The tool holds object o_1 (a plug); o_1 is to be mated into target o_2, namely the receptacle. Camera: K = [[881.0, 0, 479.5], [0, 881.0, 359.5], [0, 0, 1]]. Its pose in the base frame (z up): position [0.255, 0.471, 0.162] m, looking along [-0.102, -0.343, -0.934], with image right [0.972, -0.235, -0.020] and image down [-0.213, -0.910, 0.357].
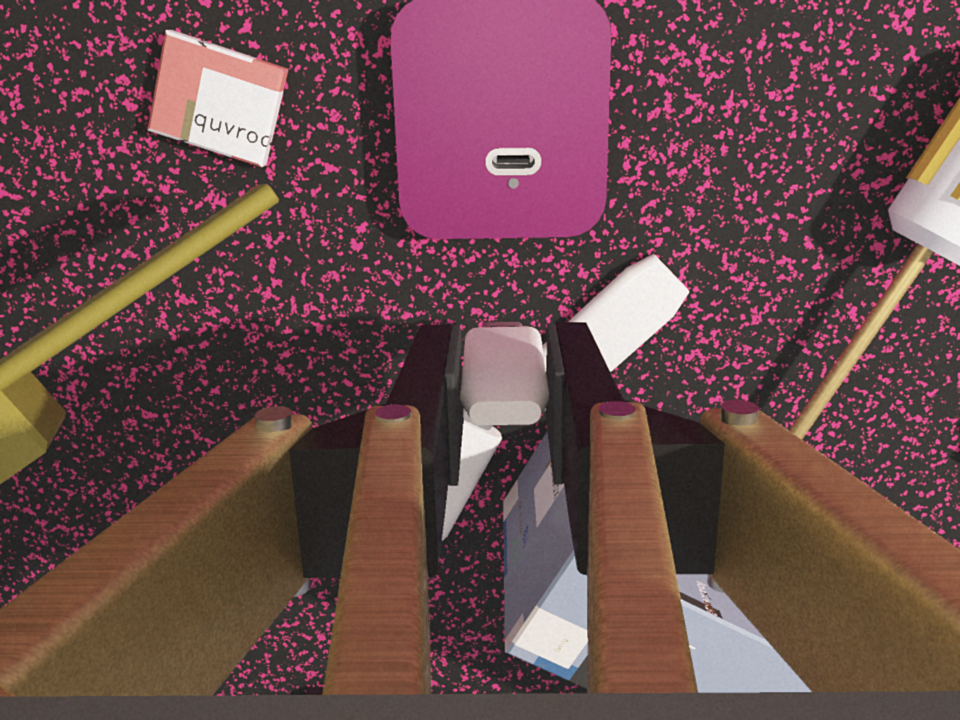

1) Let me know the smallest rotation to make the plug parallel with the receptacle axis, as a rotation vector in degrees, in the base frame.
[0, 0, 0]
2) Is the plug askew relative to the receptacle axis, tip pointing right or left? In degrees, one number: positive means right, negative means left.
0
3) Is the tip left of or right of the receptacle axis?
left
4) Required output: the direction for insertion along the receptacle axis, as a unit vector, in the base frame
[0.00, 0.00, -1.00]
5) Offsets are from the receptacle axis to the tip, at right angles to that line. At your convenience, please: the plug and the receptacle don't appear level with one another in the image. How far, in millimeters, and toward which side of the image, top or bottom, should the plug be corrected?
Toward the top, 32 mm
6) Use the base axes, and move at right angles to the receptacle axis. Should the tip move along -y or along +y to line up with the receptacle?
+y
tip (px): (502, 327)
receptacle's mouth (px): (513, 161)
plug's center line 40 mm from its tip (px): (505, 407)
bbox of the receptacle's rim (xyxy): [492, 154, 534, 169]
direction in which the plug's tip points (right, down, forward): [0.01, -0.36, 0.93]
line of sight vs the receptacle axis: 8 deg
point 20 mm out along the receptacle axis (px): (515, 178)
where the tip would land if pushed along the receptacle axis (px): (502, 317)
